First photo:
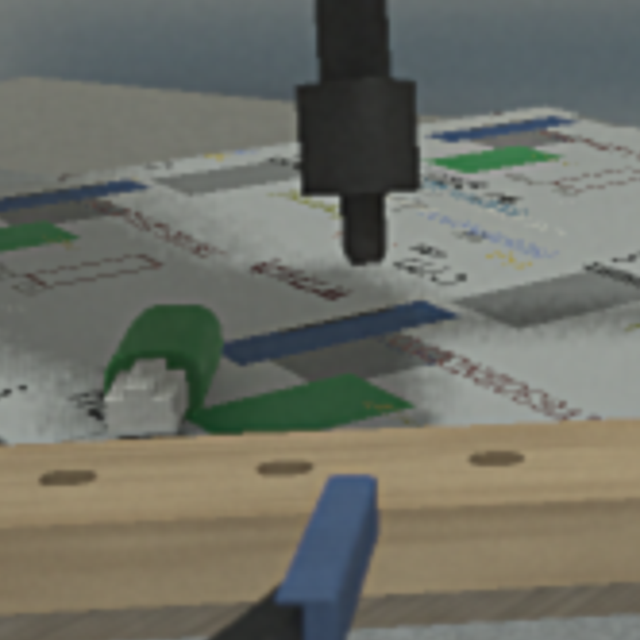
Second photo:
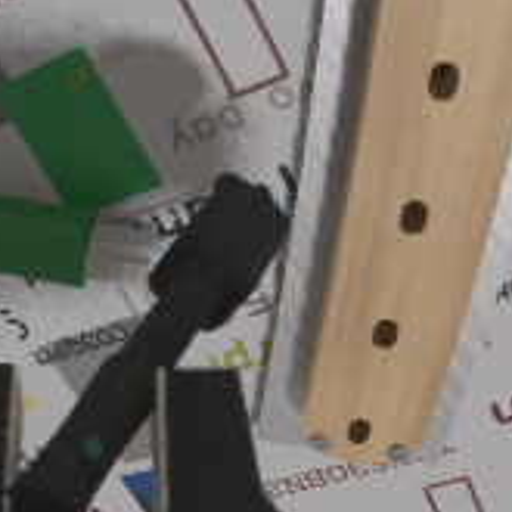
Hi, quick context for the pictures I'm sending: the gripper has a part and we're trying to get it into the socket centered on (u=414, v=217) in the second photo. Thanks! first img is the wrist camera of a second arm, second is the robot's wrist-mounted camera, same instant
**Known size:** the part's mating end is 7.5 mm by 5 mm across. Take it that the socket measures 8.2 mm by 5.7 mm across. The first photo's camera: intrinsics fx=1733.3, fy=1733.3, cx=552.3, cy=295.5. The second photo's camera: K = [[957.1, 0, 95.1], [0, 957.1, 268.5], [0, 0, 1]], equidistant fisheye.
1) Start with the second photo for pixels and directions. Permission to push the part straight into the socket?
No. Swing the part's rear end 15 degrees right, pivoting on its leading end. Twist it 29 degrees counterclockwise, as seen from its rear end. Move the part 29 mm right and 18 mm away from the camera. Then push it straight in.
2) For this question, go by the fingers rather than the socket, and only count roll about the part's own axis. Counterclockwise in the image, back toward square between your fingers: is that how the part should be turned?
Yes
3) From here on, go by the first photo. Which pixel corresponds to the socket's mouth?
(284, 468)
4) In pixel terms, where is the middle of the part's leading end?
(366, 264)
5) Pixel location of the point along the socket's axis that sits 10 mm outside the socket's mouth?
(281, 402)
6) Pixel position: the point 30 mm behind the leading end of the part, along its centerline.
(354, 73)
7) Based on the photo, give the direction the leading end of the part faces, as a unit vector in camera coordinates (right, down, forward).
[0.06, 1.00, 0.04]
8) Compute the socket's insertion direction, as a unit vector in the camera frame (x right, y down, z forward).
[0.01, 0.96, 0.29]
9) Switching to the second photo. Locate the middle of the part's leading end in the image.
(259, 195)
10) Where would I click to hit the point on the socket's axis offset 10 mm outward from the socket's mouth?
(417, 244)
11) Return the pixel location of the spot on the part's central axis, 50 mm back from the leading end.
(141, 367)
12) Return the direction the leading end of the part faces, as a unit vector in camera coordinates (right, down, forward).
[0.45, -0.53, 0.72]
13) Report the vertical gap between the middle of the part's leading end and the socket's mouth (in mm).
21 mm
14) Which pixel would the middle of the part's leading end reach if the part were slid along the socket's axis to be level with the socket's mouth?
(266, 141)
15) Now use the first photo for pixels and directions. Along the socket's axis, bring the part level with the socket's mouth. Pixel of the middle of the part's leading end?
(370, 389)
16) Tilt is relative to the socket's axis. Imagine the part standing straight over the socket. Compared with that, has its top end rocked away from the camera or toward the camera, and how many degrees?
Away from the camera, 15 degrees.
